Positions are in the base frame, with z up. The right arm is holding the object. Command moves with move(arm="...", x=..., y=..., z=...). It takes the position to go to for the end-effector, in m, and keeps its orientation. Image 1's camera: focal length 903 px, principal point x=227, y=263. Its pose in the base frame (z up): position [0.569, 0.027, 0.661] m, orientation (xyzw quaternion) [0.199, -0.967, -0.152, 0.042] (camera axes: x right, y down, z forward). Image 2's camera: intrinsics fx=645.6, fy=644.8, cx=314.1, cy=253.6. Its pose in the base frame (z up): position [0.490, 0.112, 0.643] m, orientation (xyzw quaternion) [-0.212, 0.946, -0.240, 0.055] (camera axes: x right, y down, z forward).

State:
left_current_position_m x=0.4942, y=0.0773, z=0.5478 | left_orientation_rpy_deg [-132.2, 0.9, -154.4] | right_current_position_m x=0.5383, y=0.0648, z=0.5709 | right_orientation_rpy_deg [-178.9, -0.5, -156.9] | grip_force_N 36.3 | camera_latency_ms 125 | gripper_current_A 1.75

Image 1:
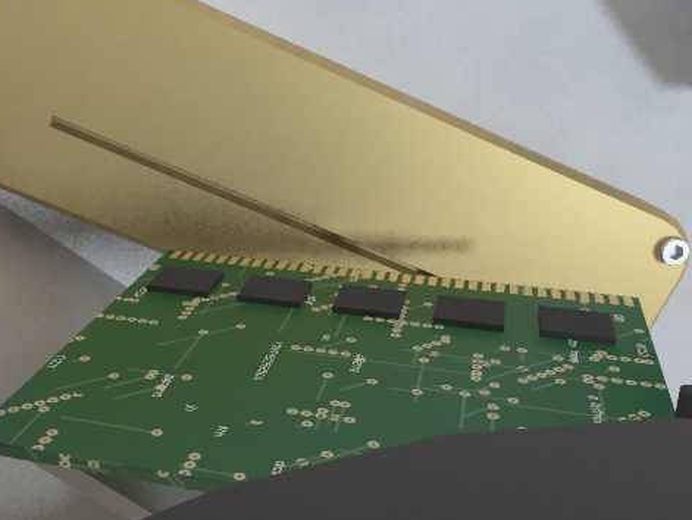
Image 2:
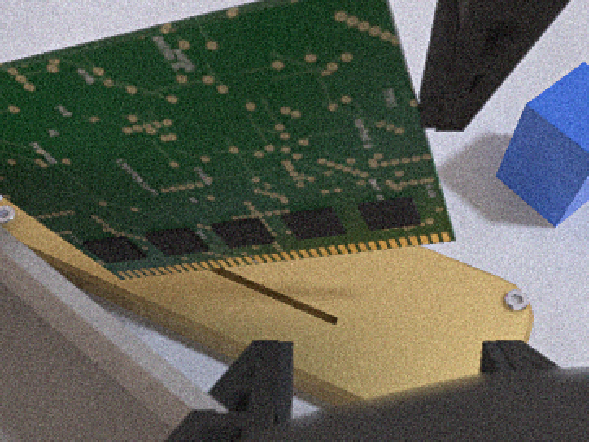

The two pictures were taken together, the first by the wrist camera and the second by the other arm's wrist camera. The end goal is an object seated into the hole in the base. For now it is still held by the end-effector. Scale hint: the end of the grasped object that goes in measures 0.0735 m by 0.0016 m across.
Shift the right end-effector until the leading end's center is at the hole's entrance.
move(arm="right", x=0.5602, y=0.0660, z=0.5550)
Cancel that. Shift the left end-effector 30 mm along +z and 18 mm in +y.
move(arm="left", x=0.4942, y=0.0953, z=0.5778)
